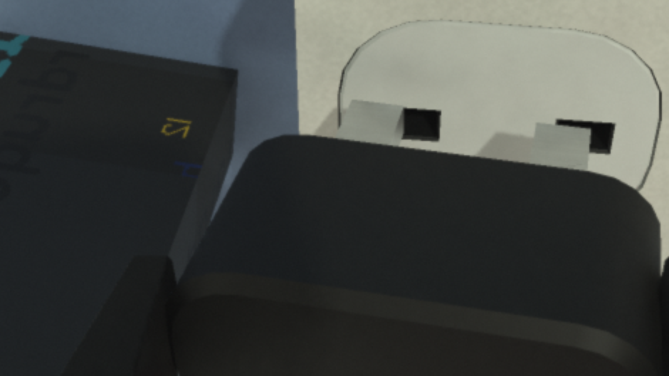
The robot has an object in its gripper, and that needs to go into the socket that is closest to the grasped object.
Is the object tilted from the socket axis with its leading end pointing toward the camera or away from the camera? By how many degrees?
Away, 3 degrees
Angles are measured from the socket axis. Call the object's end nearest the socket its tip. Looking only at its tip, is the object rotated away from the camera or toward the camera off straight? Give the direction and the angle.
Away from the camera, 3°
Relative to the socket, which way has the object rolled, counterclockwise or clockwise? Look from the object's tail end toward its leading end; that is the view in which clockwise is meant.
Counterclockwise
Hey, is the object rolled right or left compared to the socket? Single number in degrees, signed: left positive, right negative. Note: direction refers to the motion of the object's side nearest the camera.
+2
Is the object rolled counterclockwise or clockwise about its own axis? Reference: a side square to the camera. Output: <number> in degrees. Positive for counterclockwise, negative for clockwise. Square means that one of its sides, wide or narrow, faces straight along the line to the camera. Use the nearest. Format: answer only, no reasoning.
+9
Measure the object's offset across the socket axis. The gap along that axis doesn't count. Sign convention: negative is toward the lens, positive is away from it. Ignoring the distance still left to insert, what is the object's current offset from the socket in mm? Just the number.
-6.4
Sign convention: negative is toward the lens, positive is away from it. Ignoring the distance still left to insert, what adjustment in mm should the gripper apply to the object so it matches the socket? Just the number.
6.4
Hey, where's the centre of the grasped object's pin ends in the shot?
(469,125)
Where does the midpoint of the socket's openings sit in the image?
(497,130)
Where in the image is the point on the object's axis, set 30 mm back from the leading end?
(420,316)
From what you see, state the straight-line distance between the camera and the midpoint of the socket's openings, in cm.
13.1 cm
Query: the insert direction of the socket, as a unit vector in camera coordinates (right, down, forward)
[0.05, -0.53, 0.85]
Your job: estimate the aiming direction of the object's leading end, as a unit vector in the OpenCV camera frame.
[0.17, -0.48, 0.86]
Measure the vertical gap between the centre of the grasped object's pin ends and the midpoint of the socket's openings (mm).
6.9 mm
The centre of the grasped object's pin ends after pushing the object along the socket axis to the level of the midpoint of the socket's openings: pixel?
(471,89)
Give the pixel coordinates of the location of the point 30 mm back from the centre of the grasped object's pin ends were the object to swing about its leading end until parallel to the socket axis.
(458,331)
